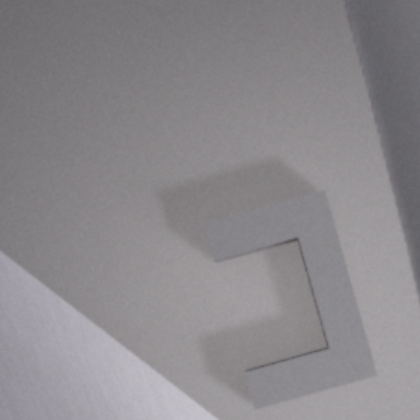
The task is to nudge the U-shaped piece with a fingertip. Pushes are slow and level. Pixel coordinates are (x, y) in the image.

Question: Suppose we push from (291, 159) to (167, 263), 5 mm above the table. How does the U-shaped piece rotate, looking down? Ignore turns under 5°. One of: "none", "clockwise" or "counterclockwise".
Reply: counterclockwise
